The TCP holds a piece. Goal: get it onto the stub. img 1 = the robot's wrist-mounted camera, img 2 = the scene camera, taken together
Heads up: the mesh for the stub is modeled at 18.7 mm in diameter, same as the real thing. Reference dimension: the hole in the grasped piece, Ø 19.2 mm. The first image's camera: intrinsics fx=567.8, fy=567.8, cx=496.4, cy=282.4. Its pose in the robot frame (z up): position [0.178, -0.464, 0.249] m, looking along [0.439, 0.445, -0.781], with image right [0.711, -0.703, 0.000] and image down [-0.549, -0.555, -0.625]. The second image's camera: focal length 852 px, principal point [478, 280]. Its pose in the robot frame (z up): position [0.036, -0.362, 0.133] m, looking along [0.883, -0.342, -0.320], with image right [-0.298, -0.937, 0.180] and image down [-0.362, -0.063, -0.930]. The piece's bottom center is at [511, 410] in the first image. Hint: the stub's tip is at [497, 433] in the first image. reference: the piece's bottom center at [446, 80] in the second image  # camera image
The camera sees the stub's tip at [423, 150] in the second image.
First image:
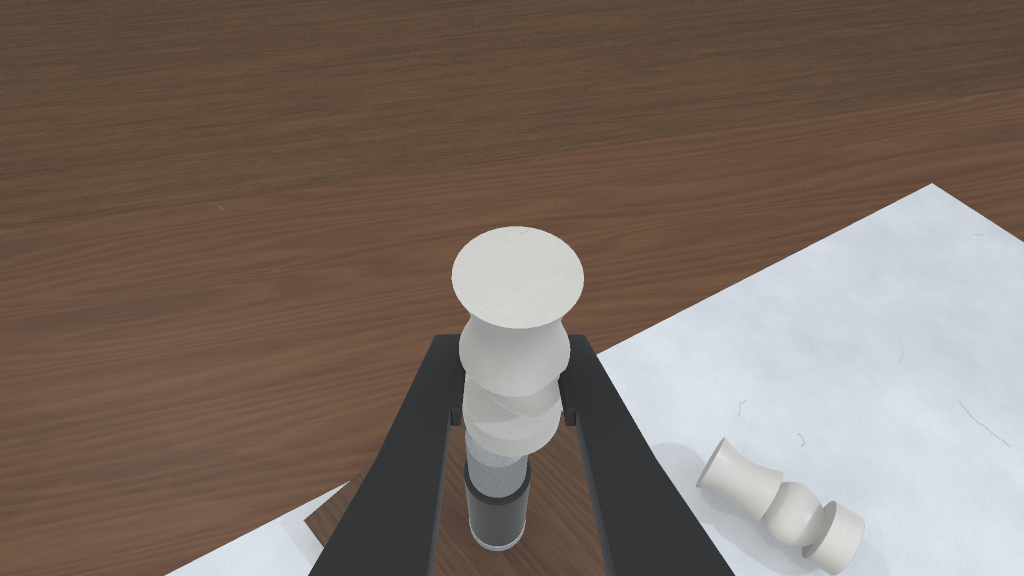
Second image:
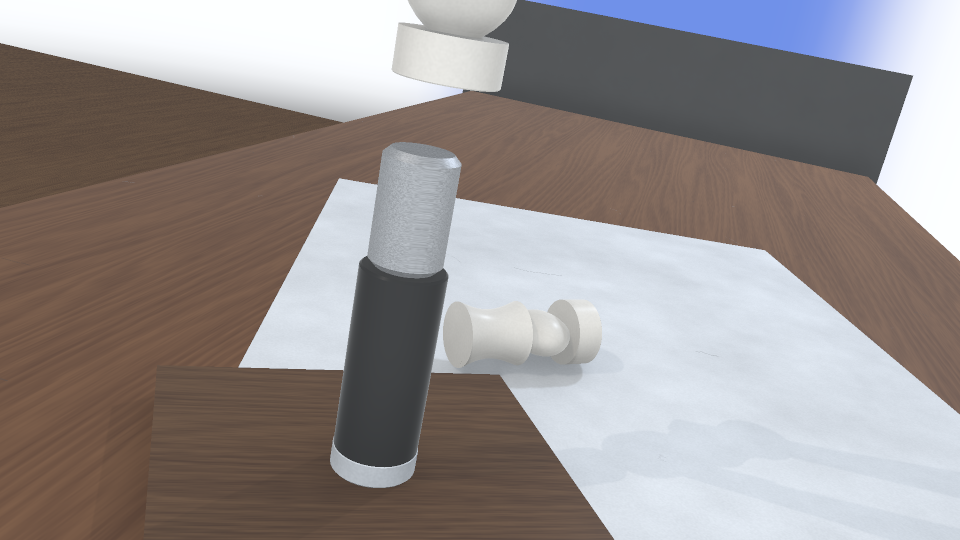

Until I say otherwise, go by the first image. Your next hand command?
Move the piece 4 mm to the left and 1 mm away from the viewer. Then guide it straight on.

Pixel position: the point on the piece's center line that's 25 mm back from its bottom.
[513, 360]

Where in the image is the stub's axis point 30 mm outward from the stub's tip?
[497, 381]

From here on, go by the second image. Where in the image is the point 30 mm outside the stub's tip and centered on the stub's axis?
[444, 18]

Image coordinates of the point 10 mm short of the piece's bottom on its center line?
[453, 35]

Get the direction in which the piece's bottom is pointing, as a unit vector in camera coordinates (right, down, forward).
[-0.18, 0.93, 0.32]

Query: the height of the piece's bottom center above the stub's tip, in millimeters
16

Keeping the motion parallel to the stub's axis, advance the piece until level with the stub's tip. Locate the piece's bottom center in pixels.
[434, 149]

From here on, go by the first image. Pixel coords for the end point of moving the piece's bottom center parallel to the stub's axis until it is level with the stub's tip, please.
[510, 436]
